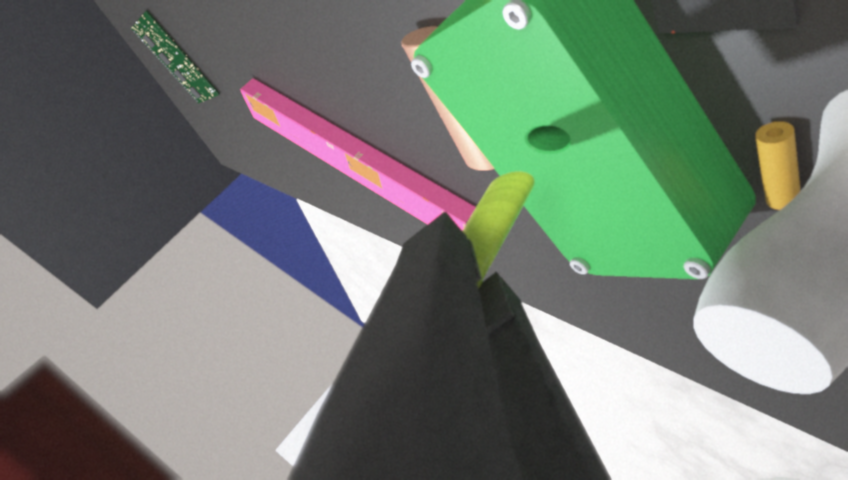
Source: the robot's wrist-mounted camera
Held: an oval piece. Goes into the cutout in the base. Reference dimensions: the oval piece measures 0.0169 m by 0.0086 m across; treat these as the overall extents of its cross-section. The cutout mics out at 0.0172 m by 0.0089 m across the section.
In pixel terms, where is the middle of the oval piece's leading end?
(511, 186)
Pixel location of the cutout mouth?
(546, 139)
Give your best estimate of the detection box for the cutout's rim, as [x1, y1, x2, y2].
[526, 126, 569, 152]
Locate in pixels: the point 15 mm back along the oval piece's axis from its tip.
(490, 222)
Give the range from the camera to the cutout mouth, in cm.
18.6 cm
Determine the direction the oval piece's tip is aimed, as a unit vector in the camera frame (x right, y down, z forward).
[0.44, -0.68, 0.58]
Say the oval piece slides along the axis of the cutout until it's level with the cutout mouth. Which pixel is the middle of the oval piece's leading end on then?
(547, 142)
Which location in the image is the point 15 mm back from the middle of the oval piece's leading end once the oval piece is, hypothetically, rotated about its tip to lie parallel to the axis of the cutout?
(478, 224)
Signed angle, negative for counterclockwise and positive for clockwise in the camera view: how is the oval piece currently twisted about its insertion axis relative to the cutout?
-5°
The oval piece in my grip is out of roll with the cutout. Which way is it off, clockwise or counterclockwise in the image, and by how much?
Counterclockwise, by 5°.
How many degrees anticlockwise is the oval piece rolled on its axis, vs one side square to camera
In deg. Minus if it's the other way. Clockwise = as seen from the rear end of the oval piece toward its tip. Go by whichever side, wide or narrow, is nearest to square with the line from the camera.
-25
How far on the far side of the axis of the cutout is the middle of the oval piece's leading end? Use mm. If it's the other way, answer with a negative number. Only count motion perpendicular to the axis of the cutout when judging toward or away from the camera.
+1
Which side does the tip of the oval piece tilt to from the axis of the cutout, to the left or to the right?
left
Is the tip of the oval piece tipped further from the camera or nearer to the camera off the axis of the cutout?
further
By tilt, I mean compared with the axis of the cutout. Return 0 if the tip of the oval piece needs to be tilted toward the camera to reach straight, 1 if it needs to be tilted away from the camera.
0
